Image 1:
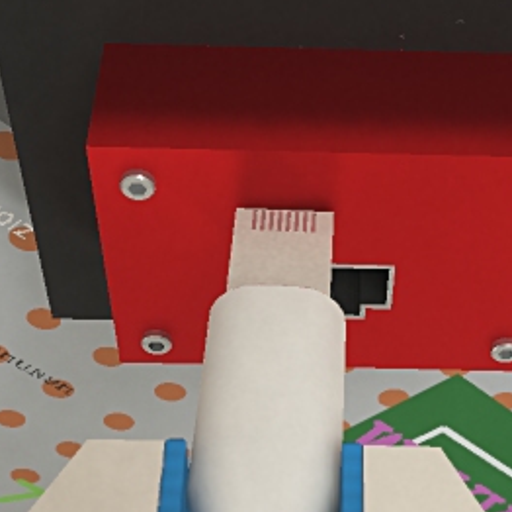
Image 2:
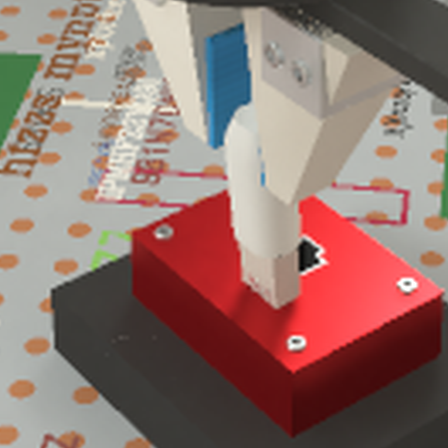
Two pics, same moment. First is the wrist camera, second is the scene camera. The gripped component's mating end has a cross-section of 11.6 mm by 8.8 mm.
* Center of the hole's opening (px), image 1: [339, 286]
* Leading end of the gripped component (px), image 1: [284, 229]
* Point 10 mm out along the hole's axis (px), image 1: [339, 348]
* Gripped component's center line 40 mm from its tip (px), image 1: [263, 500]
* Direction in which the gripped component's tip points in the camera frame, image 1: [0.04, -0.70, 0.71]
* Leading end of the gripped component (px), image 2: [272, 288]
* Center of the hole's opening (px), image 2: [292, 254]
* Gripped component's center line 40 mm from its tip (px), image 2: [259, 143]
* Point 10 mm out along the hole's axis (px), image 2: [292, 217]
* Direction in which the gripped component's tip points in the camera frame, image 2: [0.07, 0.81, 0.58]
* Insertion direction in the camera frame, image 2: [0.01, 0.86, 0.51]
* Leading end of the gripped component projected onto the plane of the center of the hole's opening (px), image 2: [272, 290]
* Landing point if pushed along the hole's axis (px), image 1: [285, 225]
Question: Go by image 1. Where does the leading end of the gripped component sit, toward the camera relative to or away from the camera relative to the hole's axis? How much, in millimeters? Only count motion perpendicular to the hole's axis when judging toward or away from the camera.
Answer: Toward, 11.2 mm
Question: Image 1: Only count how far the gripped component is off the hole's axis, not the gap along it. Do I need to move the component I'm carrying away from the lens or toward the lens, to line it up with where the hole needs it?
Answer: I need to move it away from the lens.
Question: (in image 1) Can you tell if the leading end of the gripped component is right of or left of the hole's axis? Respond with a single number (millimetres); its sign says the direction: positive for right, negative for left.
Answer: -7.0
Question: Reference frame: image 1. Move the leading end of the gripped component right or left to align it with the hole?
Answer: Right
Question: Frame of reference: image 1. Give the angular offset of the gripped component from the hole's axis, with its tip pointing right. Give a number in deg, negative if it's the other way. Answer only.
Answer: +1
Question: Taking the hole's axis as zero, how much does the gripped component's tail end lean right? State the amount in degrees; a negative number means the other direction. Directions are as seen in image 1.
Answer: -1
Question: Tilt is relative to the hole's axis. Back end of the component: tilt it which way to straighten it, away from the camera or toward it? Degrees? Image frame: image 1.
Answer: Away from the camera, 6°
